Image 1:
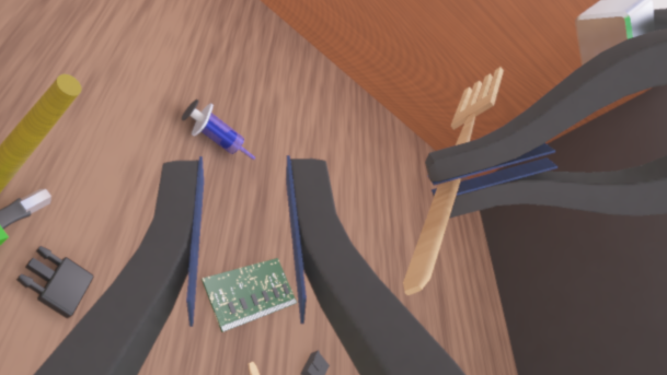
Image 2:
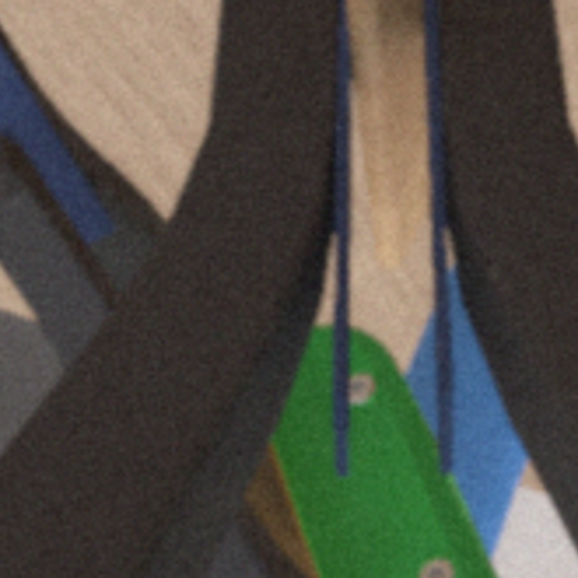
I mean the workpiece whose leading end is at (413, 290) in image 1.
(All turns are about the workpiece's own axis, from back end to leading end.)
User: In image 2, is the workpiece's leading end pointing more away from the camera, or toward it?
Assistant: Away
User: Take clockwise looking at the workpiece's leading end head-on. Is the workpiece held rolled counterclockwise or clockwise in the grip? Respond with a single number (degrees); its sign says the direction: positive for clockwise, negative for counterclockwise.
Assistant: -26
